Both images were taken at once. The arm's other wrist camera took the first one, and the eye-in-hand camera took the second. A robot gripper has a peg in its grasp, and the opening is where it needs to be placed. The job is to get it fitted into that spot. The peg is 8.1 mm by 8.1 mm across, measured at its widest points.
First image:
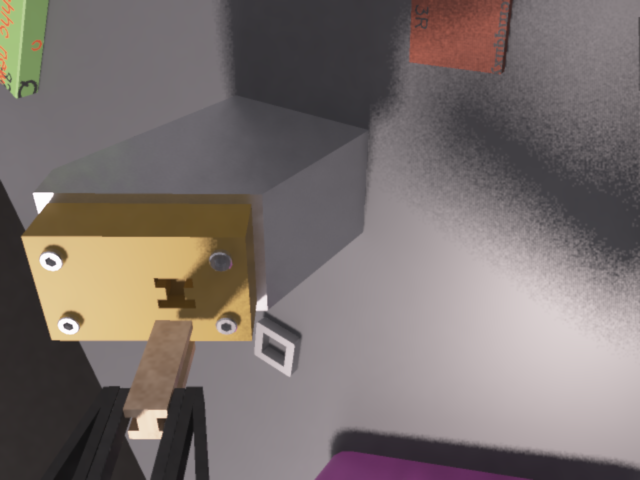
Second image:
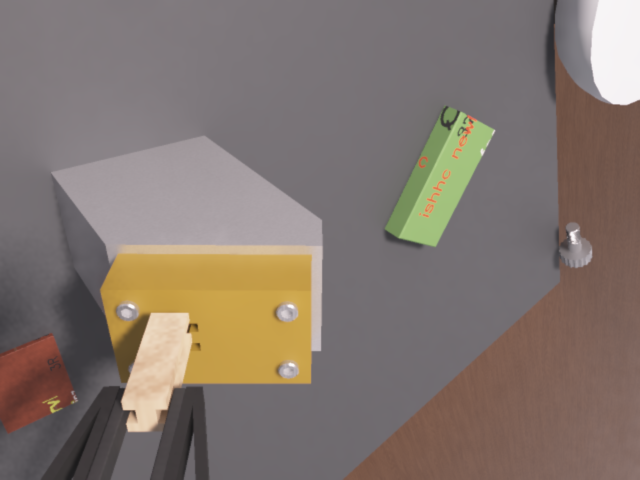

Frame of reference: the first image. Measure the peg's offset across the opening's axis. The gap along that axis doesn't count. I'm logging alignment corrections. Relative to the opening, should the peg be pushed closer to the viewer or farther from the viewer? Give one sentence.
It should be pushed closer to the viewer.
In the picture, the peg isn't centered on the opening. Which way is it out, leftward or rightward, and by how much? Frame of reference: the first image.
Rightward, 2.7 mm
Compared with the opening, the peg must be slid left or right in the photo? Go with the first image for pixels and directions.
Left
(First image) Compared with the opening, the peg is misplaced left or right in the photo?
Right
